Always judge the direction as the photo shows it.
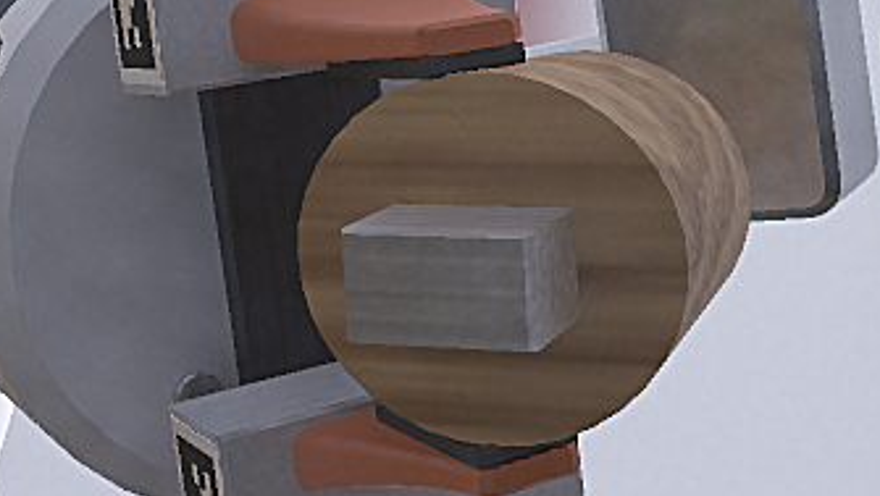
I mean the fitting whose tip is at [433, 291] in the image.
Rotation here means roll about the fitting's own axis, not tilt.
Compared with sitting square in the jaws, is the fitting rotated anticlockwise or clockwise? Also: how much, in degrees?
Clockwise, 6 deg
